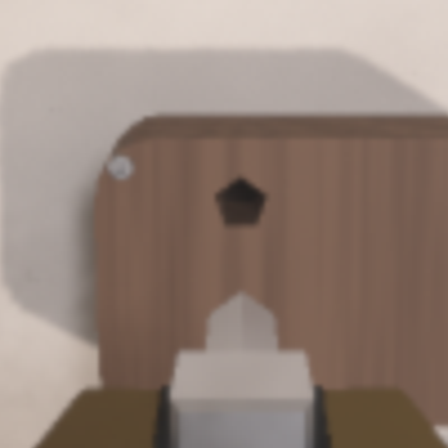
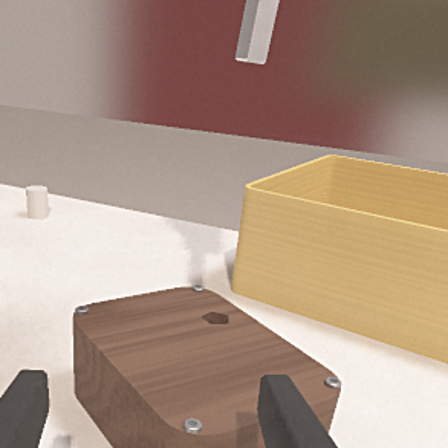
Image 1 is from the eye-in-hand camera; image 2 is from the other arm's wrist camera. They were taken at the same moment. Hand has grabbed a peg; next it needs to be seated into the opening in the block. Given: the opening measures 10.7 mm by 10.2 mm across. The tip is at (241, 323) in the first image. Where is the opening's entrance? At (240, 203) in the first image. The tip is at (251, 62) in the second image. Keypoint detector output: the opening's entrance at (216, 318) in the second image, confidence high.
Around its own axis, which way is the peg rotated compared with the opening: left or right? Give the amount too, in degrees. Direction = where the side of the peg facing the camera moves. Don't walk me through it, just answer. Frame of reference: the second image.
0 degrees
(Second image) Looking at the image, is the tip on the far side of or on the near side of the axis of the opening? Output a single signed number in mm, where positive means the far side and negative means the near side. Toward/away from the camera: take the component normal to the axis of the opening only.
0.5
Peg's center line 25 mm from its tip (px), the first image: (241, 362)
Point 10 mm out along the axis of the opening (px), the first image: (240, 214)
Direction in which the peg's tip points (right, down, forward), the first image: [0.00, -0.03, 1.00]
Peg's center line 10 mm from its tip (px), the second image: (259, 22)
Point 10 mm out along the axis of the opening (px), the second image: (219, 293)
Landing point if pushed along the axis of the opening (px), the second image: (217, 317)
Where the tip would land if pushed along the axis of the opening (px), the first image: (240, 200)
